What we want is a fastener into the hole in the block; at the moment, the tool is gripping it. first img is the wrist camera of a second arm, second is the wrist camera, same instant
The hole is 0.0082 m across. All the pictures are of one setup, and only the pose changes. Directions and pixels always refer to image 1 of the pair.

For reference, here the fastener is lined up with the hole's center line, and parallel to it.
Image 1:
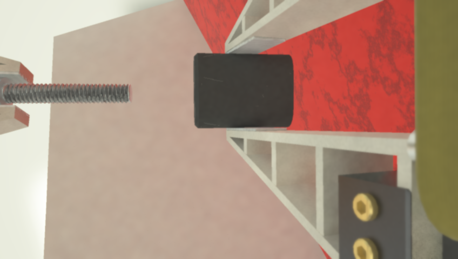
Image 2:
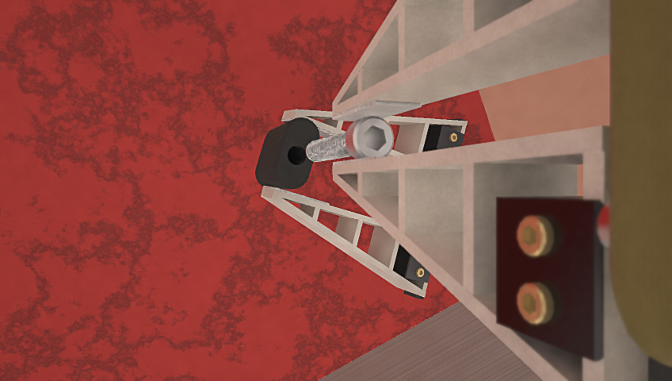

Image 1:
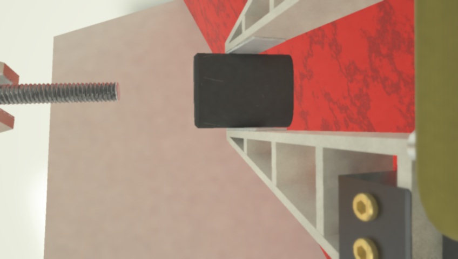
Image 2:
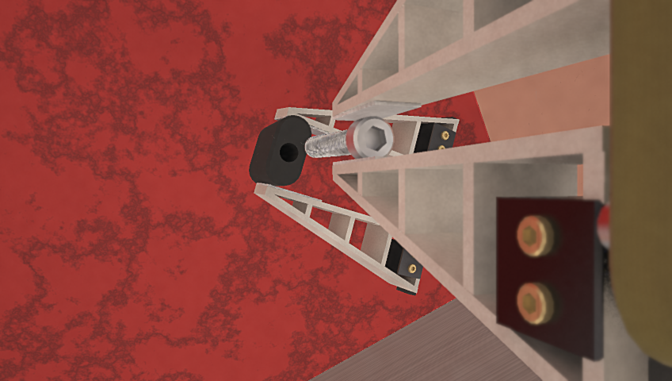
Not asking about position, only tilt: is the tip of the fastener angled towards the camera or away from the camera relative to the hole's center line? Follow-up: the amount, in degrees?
1° away

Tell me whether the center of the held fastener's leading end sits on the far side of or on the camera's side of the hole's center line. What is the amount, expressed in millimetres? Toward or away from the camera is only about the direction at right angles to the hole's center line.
1.6 mm to the camera's side

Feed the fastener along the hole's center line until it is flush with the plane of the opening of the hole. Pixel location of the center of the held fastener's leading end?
(194, 91)

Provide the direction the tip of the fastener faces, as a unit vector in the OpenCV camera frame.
[0.99, -0.04, 0.16]

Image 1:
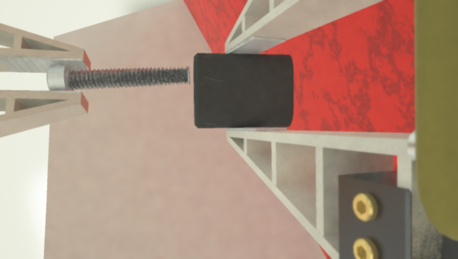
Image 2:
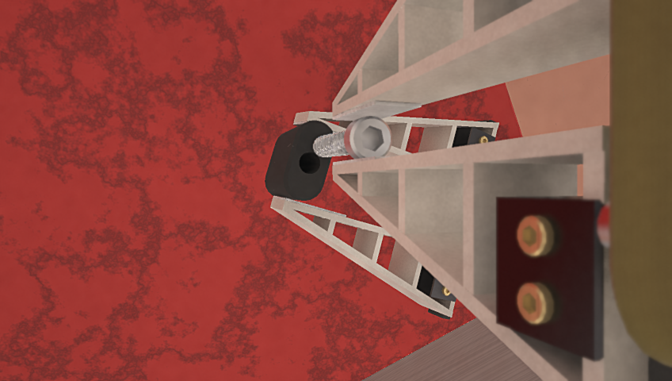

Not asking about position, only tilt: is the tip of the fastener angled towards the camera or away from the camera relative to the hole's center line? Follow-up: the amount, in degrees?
1° towards

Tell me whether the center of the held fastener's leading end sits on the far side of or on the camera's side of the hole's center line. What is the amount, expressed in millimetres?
2.0 mm to the camera's side

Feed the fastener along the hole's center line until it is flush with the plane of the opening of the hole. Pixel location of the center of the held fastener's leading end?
(194, 75)

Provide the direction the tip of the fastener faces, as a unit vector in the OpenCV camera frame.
[0.99, -0.06, 0.12]

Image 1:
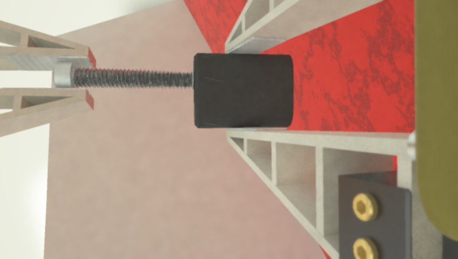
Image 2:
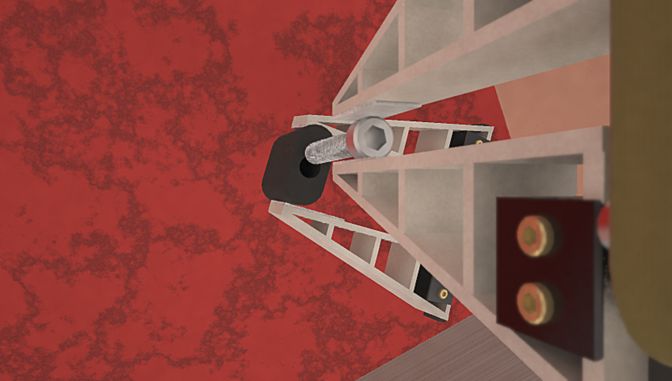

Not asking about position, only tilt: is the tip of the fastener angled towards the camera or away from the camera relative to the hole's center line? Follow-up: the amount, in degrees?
0°

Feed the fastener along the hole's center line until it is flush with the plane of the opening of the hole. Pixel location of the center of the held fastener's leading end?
(194, 80)

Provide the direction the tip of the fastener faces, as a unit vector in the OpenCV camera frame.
[0.99, 0.00, 0.14]
